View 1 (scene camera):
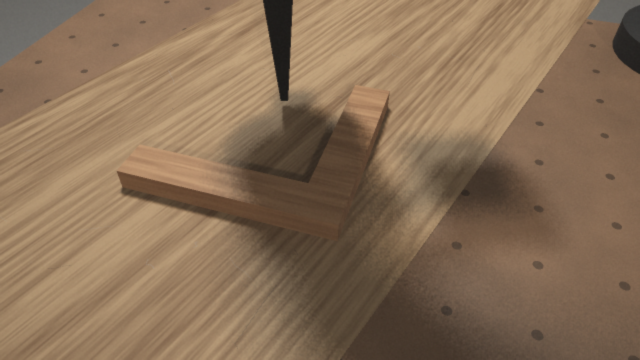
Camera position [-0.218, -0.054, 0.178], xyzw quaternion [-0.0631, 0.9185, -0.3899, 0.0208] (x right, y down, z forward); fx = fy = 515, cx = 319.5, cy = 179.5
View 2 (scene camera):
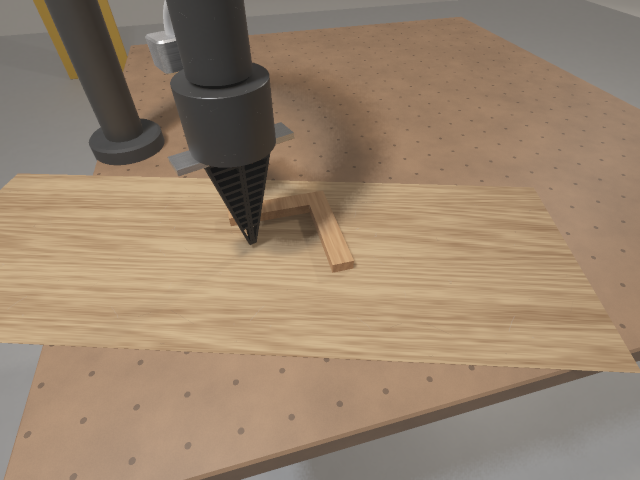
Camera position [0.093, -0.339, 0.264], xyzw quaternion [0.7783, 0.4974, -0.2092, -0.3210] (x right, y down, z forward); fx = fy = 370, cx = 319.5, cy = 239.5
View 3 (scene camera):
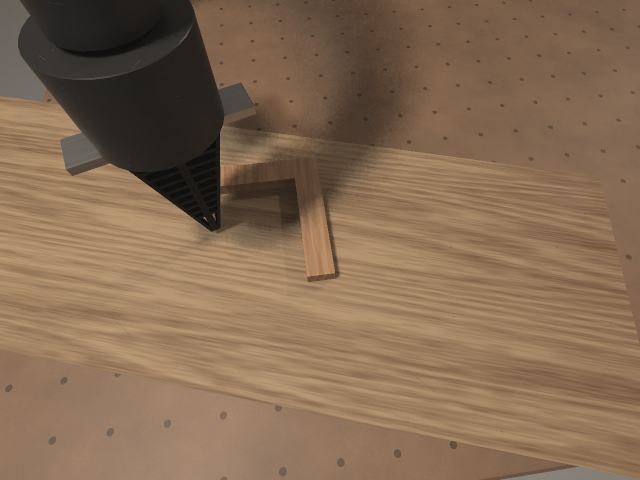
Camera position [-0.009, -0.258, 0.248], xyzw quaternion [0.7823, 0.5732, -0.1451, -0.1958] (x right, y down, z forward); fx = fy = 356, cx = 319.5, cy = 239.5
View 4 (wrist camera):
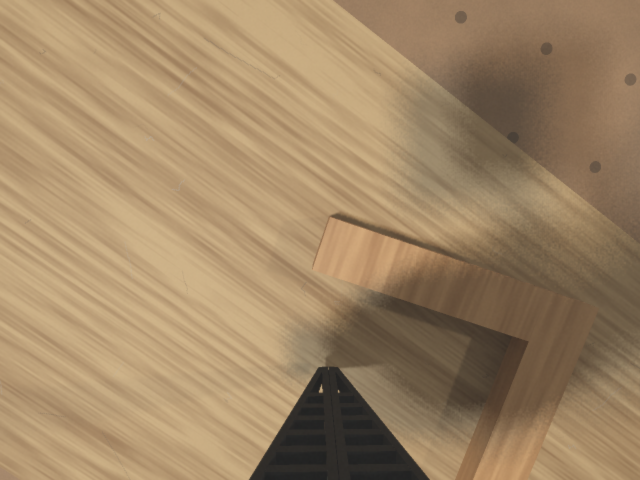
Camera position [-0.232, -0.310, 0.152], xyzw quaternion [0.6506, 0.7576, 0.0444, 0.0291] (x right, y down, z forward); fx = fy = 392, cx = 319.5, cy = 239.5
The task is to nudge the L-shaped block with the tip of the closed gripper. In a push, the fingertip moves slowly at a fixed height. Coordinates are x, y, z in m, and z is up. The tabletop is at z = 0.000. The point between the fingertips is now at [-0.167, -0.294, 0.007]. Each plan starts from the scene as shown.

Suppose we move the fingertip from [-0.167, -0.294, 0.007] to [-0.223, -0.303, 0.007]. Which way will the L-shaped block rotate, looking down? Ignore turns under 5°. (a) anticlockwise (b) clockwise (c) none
b

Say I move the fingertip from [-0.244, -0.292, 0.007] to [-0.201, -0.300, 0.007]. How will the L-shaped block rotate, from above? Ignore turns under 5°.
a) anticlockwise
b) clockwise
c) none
a

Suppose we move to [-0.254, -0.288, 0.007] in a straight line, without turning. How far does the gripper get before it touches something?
About 0.034 m

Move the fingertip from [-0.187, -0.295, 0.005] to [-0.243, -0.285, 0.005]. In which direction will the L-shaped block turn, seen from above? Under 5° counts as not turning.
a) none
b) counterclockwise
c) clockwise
c

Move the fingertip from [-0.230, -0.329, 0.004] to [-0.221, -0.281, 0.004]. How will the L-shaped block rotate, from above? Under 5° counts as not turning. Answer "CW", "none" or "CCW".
CW

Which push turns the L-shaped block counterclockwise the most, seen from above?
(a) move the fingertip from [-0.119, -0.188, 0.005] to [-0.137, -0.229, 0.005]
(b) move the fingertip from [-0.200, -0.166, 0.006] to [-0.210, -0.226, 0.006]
(b)
